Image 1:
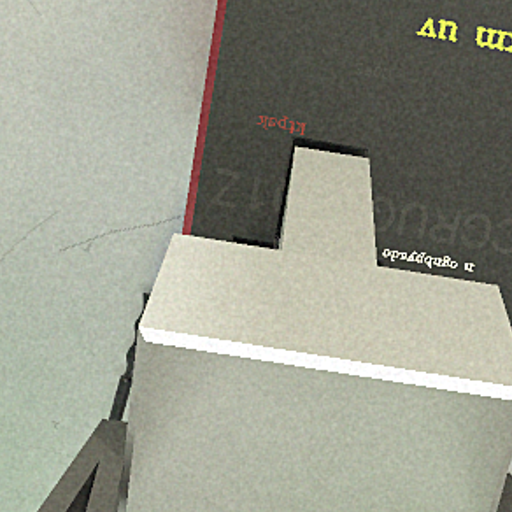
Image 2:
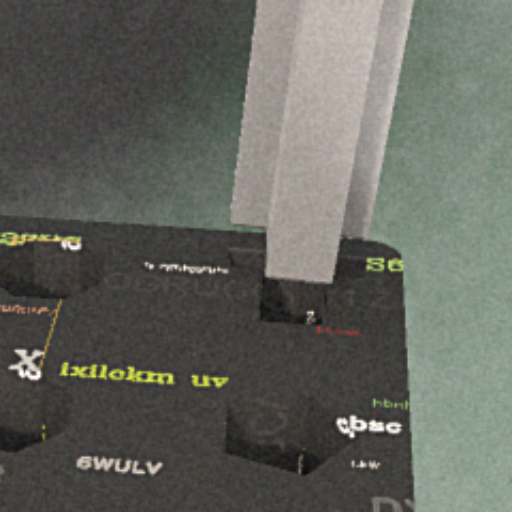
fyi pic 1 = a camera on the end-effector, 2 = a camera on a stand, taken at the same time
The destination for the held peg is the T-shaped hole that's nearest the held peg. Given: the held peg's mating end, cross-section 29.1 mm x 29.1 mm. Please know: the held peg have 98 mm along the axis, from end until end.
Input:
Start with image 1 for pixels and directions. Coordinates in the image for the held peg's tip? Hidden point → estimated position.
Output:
(318, 226)
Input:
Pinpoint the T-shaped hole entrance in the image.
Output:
(314, 218)
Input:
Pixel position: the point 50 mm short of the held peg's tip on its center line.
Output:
(312, 340)
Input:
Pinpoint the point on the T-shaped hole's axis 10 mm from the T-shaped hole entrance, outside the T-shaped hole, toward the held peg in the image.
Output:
(316, 236)
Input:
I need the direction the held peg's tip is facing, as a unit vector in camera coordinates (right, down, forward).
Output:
[0.06, -0.44, 0.90]
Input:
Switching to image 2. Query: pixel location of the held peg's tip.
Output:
(297, 249)
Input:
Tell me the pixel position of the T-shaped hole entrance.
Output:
(294, 286)
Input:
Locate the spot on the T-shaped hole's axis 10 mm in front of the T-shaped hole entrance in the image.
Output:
(298, 244)
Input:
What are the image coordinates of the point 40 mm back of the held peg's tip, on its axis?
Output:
(328, 62)
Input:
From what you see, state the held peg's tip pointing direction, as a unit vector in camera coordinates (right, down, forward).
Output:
[-0.06, 0.78, 0.62]
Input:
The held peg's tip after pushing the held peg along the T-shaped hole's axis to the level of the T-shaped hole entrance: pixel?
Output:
(293, 290)
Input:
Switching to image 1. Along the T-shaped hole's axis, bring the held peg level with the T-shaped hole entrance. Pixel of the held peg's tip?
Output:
(316, 210)
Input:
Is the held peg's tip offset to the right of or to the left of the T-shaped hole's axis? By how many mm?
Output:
Right, 1 mm
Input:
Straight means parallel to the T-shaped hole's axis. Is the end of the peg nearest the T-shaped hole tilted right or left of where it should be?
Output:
right
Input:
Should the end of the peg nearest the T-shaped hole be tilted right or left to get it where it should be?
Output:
left
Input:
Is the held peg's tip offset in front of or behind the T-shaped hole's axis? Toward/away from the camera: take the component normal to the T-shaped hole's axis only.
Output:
In front
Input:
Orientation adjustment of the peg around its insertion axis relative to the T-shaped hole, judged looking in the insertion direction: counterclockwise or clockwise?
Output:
clockwise
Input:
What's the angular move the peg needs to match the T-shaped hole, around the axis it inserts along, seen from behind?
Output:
2 degrees clockwise
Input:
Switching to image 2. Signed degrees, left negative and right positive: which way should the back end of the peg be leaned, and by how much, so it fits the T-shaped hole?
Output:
-3°
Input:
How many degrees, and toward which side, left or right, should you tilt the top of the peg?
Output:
3 degrees, left
